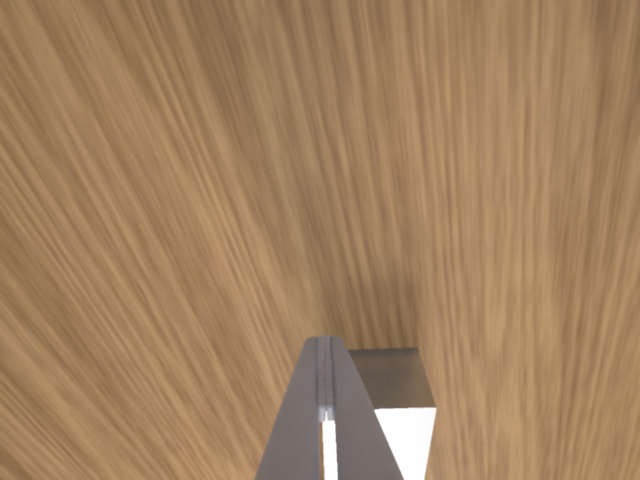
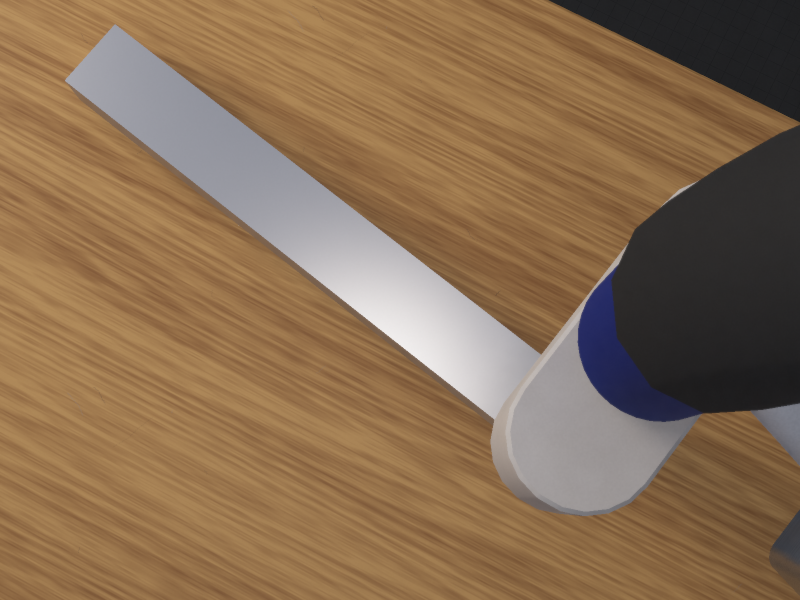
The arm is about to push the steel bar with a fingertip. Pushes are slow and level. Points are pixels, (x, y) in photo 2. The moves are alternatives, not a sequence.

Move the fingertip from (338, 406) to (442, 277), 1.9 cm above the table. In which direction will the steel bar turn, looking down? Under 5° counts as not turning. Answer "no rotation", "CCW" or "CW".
CCW

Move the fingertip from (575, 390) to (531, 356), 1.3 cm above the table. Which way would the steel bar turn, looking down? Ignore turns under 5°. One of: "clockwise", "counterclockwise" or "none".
none

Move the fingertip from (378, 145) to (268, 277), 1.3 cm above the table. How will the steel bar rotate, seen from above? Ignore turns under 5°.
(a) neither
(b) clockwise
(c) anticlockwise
b
